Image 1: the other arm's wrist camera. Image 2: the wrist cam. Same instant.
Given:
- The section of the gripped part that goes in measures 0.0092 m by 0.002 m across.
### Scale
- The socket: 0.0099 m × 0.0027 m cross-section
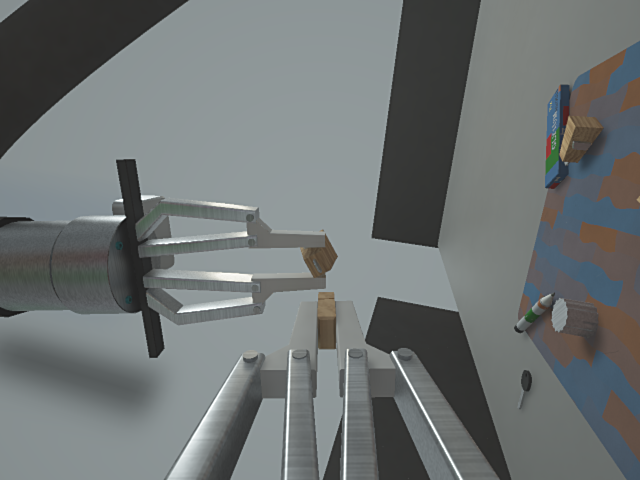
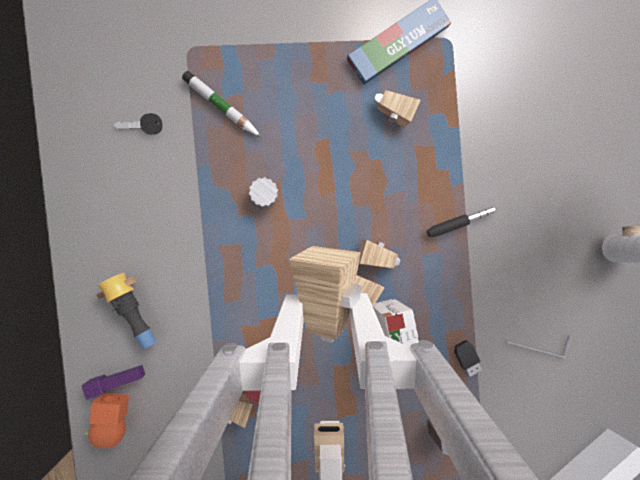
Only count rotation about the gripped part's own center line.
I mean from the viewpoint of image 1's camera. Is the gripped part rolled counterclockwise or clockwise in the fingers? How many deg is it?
counterclockwise, 27°
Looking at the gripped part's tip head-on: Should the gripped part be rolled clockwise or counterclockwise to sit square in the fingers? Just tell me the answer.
clockwise
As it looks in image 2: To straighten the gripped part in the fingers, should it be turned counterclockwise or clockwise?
counterclockwise
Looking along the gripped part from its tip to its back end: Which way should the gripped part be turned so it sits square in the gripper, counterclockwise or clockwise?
clockwise
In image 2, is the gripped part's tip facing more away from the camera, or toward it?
away
